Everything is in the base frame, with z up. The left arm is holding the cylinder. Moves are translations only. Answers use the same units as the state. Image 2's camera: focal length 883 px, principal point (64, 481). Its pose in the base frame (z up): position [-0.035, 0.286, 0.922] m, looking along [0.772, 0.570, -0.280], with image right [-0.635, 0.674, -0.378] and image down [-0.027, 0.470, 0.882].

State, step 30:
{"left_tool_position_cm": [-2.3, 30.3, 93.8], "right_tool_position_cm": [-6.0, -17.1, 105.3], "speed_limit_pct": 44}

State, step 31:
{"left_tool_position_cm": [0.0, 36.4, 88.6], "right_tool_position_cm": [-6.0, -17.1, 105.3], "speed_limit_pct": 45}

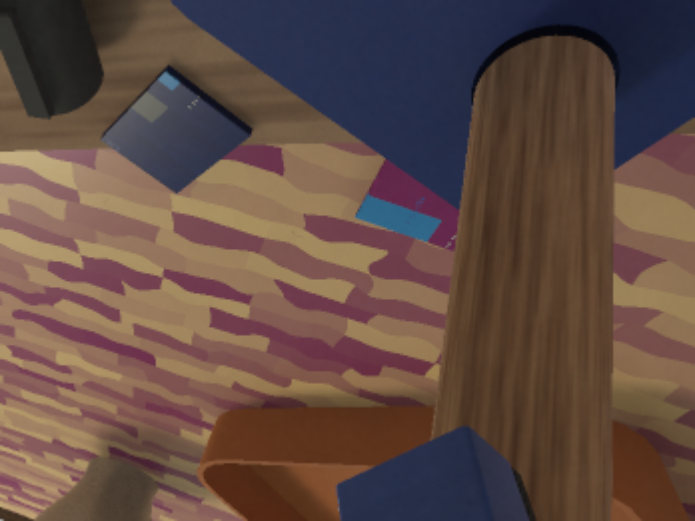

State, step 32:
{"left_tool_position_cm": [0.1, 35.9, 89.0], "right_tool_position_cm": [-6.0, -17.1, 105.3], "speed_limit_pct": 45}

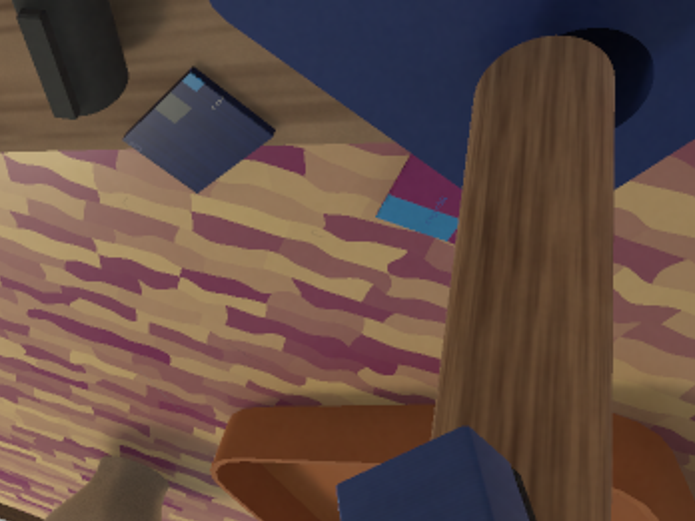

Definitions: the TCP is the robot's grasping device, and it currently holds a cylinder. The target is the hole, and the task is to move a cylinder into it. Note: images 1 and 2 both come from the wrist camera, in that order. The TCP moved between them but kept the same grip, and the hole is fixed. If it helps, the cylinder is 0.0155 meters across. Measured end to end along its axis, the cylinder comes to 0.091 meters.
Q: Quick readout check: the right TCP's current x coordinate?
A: -6.0 cm
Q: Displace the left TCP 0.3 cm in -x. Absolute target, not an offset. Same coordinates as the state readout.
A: [-0.2, 35.9, 89.0]
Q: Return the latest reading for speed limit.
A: 45%
